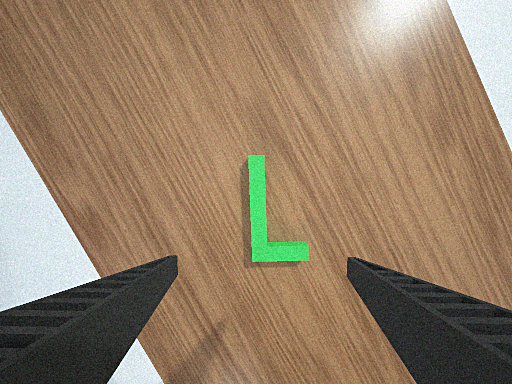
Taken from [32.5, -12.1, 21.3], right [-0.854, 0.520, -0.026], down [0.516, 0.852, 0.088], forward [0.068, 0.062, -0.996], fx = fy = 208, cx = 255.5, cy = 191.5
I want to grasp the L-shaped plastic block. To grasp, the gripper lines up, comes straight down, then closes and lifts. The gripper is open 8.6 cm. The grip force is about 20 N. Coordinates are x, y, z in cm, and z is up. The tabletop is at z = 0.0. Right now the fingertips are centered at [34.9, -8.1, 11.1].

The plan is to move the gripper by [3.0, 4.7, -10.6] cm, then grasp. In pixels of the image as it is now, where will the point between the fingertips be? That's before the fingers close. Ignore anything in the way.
[260, 273]

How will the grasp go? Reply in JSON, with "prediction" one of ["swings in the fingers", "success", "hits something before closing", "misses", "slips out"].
{"prediction": "misses"}

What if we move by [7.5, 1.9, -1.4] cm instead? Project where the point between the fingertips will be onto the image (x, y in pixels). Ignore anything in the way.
[171, 343]

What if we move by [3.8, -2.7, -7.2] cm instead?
[207, 224]

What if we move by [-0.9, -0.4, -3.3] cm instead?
[270, 231]

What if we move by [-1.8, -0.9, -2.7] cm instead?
[278, 221]

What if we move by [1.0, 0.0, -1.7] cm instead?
[246, 261]

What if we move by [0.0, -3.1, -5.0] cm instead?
[239, 200]

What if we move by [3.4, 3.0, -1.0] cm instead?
[237, 329]

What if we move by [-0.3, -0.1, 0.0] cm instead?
[265, 260]
